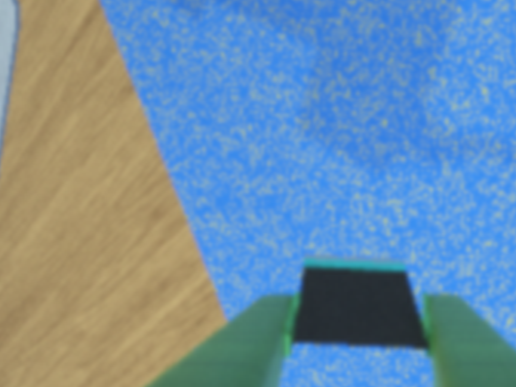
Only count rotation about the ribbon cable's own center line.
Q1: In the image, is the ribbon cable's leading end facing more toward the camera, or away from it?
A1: away
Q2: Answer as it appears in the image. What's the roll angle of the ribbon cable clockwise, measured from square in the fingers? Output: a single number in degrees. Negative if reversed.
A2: 4
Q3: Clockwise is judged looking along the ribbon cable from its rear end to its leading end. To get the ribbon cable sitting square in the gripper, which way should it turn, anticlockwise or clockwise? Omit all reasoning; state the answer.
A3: anticlockwise
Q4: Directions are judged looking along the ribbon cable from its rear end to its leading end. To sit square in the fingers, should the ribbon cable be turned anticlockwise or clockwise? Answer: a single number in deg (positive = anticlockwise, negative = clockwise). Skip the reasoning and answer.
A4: 4
